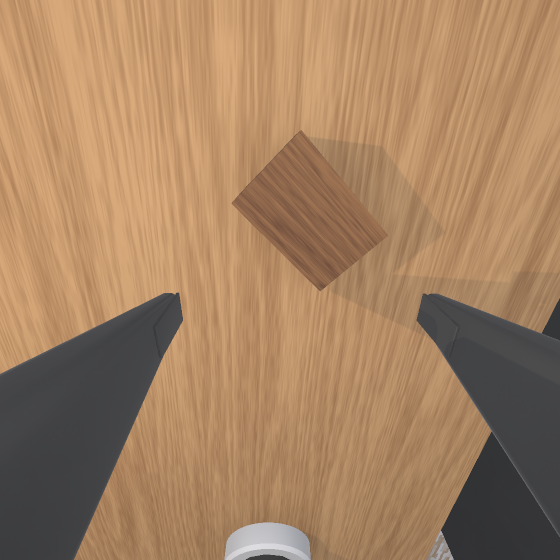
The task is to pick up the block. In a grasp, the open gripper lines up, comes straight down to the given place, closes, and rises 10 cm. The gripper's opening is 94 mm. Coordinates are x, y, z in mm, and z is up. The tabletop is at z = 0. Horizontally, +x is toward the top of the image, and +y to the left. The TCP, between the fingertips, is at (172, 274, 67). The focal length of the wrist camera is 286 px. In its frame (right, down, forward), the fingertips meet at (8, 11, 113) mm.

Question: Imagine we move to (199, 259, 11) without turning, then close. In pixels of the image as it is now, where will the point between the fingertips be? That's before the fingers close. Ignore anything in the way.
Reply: (323, 210)

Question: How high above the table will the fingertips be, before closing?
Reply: 11 mm

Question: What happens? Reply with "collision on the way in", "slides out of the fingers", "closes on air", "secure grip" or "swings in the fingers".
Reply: secure grip
